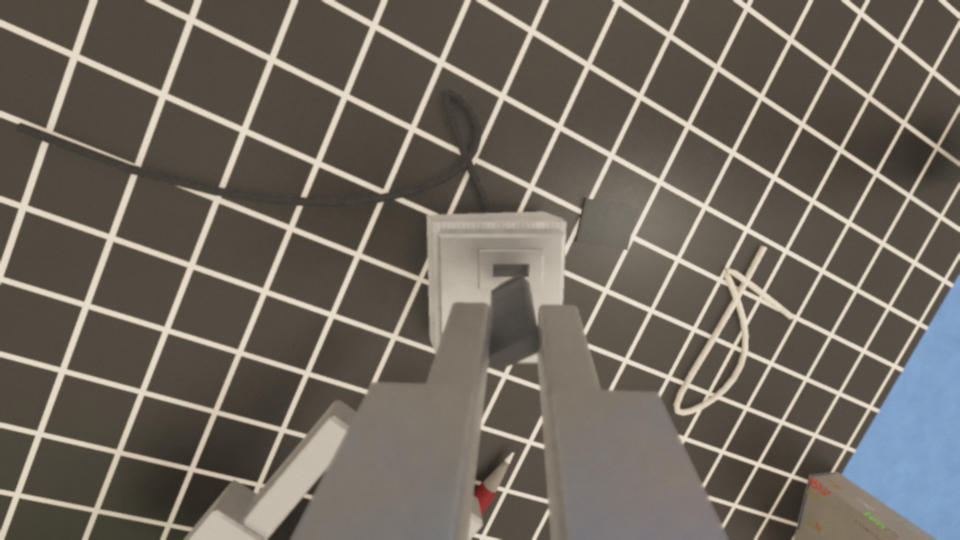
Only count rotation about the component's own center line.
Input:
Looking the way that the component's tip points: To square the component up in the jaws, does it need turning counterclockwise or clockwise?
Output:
clockwise

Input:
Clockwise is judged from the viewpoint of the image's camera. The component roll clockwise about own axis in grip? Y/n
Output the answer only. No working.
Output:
no

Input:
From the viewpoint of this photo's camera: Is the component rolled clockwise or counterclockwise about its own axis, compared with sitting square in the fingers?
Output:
counterclockwise

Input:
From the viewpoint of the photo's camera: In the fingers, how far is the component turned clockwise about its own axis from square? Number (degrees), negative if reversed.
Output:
-29
